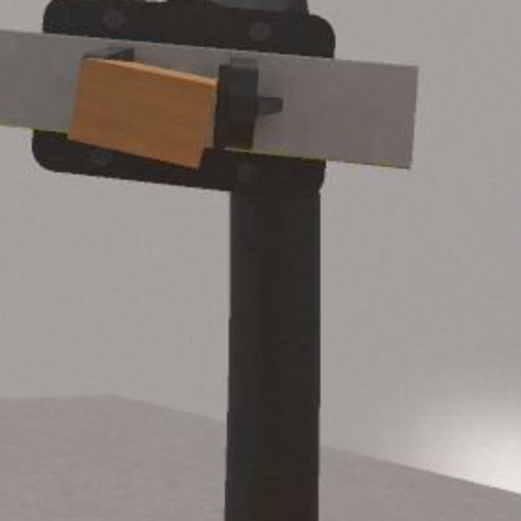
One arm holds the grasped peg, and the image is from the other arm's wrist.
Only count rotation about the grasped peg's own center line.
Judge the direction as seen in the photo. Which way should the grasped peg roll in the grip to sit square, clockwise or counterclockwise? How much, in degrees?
counterclockwise, 7°
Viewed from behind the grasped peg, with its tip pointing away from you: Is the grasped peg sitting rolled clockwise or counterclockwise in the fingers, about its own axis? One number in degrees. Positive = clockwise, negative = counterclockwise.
-7
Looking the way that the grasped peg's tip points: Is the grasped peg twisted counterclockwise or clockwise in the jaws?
counterclockwise
